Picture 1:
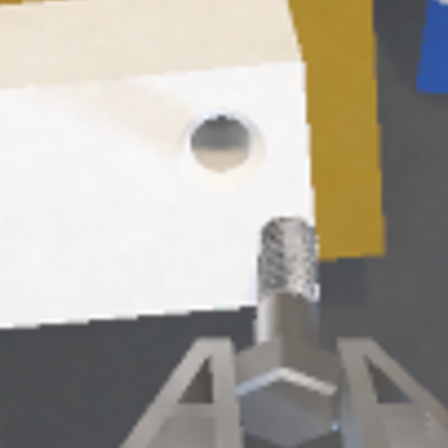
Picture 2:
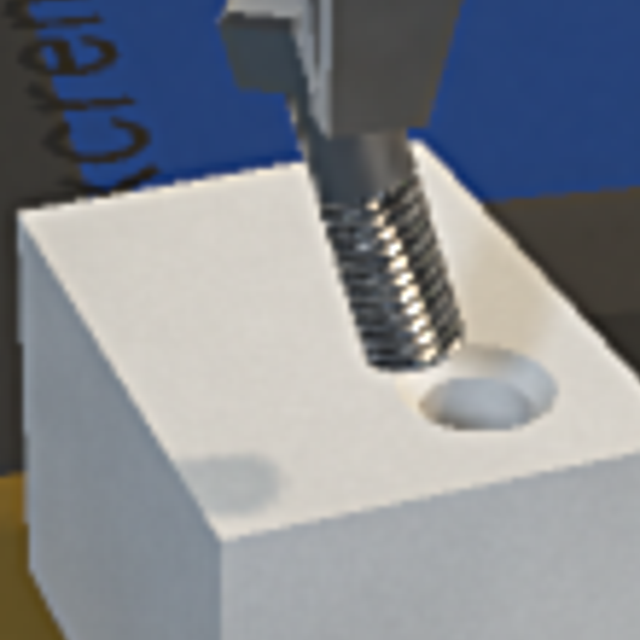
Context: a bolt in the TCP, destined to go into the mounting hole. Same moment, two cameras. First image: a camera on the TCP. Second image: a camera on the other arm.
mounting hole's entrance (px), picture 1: (221,150)
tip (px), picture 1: (287,234)
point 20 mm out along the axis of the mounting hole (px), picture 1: (228,218)
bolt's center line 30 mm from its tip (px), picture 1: (285,409)
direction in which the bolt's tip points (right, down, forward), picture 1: [0.09, -0.58, 0.81]
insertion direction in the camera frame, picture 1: [0.00, -0.36, 0.93]
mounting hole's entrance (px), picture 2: (476,387)
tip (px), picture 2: (415,346)
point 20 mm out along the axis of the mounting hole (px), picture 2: (480,157)
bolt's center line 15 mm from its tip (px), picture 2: (362,169)
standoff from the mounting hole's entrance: 10 mm
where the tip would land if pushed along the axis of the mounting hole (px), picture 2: (413,462)
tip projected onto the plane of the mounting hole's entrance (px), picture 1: (281,200)
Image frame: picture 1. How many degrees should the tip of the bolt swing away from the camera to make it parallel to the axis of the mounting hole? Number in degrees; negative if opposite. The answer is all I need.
14
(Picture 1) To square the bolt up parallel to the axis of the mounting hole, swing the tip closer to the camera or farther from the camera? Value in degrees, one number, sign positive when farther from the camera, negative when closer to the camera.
14
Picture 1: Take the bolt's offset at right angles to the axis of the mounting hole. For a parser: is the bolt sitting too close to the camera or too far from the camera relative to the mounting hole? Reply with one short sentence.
It is too far from the camera.
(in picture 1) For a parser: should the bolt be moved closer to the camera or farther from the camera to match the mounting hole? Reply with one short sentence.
It should be moved closer to the camera.
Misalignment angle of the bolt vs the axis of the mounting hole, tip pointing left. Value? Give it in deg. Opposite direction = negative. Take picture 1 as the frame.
-7
